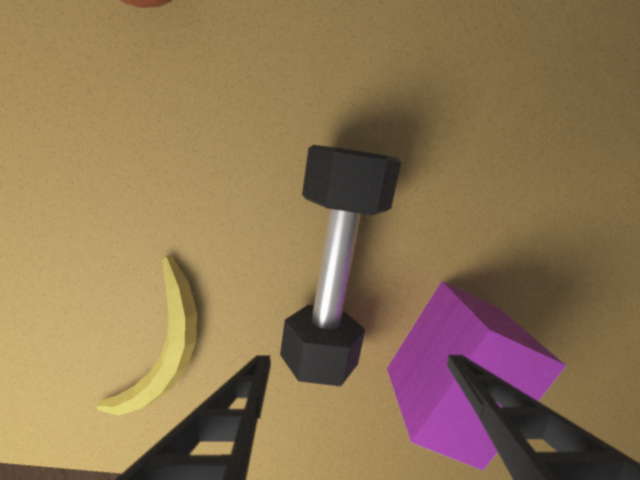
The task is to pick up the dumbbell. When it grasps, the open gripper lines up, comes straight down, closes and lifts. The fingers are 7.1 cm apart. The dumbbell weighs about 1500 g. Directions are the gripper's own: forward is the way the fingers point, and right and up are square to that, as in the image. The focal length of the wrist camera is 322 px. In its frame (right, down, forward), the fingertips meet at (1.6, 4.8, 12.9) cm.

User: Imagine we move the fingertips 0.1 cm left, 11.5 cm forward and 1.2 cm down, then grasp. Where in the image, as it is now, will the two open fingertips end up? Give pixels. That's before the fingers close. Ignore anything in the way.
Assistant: (289, 278) and (383, 278)

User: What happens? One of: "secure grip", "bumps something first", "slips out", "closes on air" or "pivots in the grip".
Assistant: closes on air
